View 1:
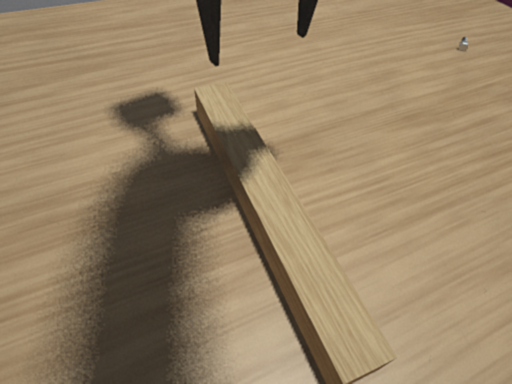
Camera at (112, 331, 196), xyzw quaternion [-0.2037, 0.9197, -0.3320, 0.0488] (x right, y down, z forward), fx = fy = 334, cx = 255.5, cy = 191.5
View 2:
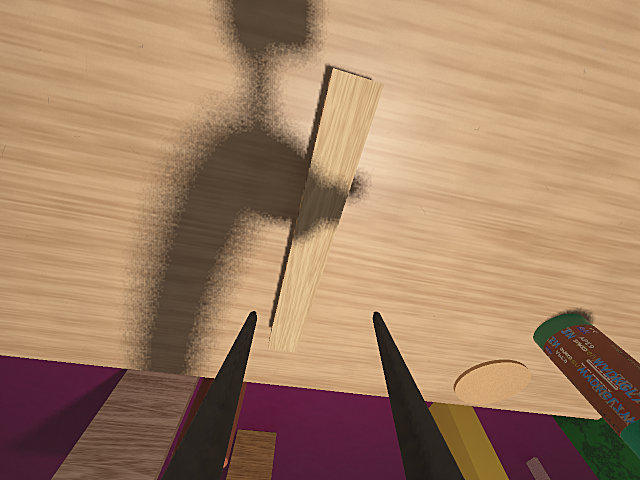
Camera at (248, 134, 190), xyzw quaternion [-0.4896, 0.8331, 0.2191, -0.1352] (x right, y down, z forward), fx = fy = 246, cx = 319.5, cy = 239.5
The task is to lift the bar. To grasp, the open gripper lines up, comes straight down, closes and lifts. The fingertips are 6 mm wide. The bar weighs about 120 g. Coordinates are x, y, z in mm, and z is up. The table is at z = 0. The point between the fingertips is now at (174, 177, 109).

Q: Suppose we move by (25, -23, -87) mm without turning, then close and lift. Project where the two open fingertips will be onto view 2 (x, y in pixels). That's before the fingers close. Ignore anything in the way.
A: (288, 186) and (364, 186)

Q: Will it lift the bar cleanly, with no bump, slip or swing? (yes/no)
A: yes

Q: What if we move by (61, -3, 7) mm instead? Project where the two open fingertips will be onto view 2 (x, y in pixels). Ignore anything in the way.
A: (144, 208) and (310, 210)

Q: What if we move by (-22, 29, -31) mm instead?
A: (250, 315) and (334, 315)

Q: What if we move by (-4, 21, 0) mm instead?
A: (227, 336) and (337, 336)

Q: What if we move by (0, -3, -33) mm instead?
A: (273, 268) and (366, 269)

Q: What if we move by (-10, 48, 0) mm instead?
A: (192, 360) and (295, 360)

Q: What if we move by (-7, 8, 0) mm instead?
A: (250, 330) and (362, 330)

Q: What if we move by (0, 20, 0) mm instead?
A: (222, 329) and (334, 330)
